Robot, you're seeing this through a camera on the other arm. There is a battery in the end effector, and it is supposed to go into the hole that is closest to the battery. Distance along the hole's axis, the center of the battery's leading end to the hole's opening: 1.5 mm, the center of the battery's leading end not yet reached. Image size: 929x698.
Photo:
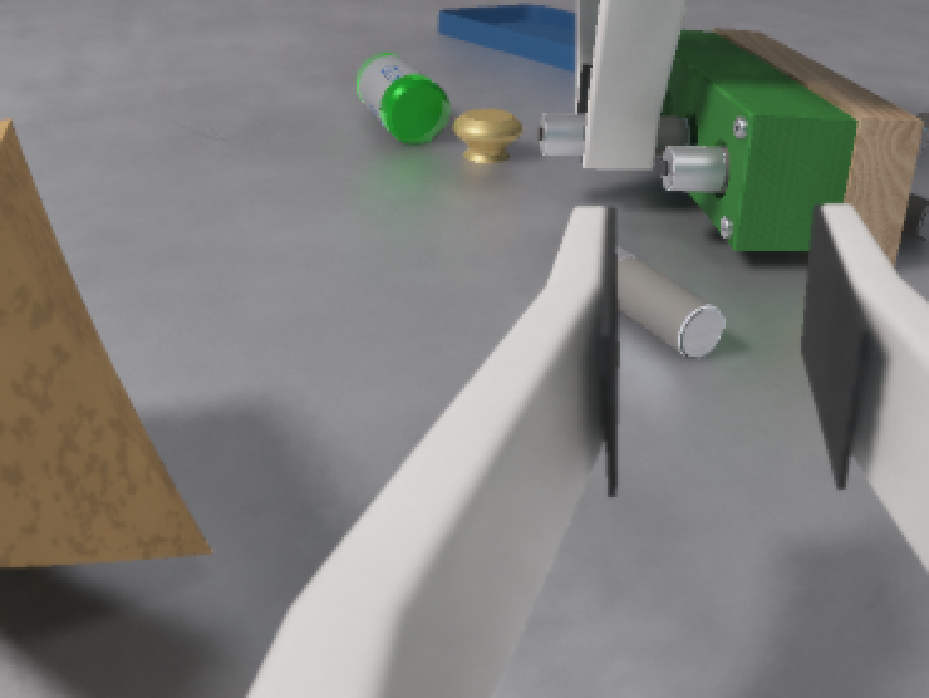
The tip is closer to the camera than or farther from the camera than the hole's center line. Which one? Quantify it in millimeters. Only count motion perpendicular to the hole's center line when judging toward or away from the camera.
Hard to tell from this view: somewhere between 7.0 mm closer and 6.0 mm farther. A closer look or another angle would help.

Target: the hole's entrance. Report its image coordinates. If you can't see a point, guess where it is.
(689, 137)

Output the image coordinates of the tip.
(684, 138)

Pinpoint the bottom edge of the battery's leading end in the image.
(684, 158)

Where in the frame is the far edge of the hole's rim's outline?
(682, 137)

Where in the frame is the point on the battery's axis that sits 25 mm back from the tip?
(614, 135)

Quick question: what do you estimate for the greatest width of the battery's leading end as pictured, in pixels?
40

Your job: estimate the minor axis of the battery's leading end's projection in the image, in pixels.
12

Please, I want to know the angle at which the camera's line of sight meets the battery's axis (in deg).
73

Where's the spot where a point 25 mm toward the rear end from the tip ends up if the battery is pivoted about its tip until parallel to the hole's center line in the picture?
(614, 135)
